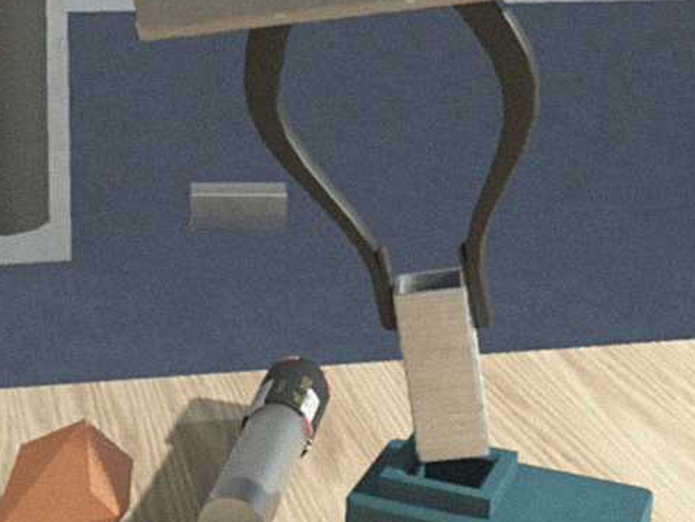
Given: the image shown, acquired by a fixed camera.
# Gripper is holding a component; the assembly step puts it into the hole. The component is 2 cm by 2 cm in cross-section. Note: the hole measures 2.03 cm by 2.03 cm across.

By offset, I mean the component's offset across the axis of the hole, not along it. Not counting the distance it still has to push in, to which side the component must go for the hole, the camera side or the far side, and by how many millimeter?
To the camera side, 2.8 mm.

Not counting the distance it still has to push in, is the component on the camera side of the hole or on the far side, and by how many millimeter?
On the far side, 2.8 mm.

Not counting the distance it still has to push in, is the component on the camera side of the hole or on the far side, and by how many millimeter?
On the far side, 2.8 mm.

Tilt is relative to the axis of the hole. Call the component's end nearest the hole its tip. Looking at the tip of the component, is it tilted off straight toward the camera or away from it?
Toward

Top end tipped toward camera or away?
away

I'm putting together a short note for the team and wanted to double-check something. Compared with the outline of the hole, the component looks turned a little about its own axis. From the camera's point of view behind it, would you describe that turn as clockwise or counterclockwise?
Counterclockwise

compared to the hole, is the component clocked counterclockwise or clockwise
counterclockwise

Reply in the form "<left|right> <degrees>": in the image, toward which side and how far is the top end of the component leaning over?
left 11

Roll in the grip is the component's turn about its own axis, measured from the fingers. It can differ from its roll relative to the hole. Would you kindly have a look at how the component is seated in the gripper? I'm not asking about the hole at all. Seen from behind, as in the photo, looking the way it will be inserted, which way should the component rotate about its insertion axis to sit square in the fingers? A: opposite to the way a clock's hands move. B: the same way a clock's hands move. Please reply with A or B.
B

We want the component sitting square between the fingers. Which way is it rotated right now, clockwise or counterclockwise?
Right now it's rotated counterclockwise, by 15°.

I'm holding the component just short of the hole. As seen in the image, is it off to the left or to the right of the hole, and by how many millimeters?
To the right, 0.8 mm
